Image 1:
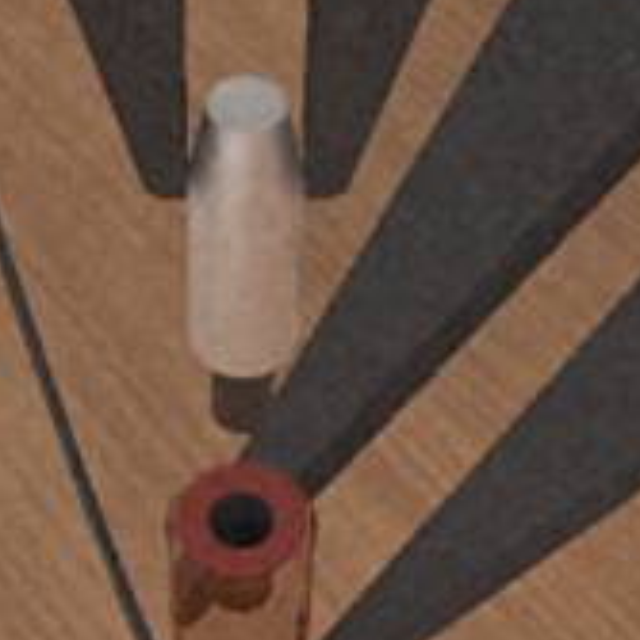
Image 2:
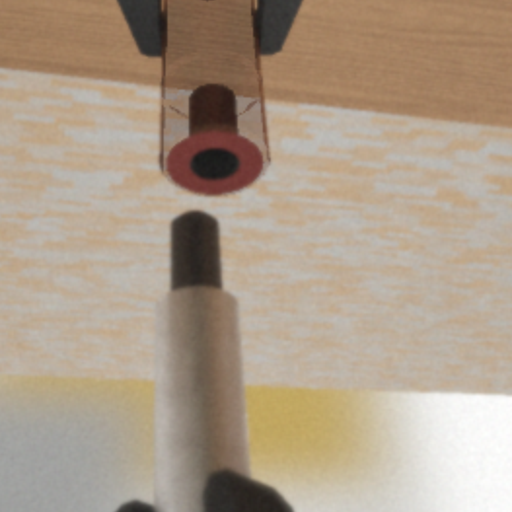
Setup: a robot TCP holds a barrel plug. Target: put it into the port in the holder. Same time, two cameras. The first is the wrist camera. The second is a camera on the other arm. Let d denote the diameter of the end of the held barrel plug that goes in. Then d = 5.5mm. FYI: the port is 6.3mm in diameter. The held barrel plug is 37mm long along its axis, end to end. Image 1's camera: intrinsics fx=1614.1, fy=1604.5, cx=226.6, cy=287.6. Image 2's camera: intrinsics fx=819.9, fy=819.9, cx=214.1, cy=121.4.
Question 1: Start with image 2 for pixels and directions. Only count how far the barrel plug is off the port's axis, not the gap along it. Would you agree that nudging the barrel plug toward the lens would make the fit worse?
Yes
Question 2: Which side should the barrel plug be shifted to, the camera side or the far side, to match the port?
The far side, 3 mm.
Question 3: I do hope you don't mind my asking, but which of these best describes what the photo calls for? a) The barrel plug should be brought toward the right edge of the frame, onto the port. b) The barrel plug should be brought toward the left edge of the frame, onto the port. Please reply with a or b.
a
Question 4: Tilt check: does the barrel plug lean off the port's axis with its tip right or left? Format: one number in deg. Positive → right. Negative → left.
-1
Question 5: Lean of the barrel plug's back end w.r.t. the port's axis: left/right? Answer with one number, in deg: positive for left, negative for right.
-1
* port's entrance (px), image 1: (241, 520)
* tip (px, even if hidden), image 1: (242, 413)
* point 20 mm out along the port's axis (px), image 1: (243, 383)
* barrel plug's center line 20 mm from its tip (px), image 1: (244, 263)
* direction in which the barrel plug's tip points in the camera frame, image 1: [0.00, 0.65, 0.76]
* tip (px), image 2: (194, 220)
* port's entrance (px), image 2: (214, 164)
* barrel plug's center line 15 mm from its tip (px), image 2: (198, 344)
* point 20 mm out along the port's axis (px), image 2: (220, 307)
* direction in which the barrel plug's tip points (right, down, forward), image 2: [-0.04, -0.74, 0.67]
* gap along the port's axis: 11 mm
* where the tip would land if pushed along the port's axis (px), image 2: (193, 148)
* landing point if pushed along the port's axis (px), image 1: (241, 483)
